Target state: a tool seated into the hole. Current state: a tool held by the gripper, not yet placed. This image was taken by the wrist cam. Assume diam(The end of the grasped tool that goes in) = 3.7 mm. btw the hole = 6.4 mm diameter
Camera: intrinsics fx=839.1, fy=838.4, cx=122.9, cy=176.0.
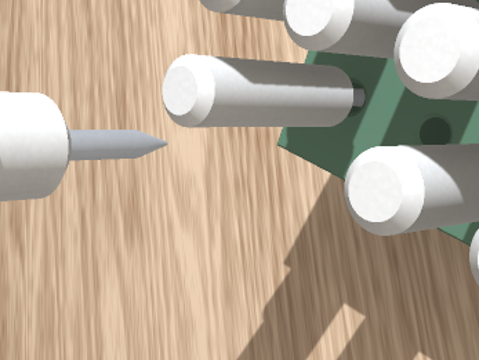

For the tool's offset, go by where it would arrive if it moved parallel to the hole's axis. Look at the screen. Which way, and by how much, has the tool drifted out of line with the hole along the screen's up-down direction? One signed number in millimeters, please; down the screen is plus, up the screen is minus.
+1 mm

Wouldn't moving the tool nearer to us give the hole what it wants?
No

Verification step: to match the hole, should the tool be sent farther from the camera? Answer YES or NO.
YES

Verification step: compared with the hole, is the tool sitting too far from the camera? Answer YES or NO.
NO
